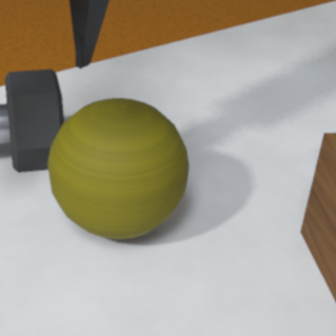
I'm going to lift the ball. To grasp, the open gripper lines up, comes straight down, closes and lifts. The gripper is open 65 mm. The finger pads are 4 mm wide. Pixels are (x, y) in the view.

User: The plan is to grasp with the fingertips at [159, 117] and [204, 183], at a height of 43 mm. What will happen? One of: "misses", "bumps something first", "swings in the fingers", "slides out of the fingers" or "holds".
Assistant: slides out of the fingers
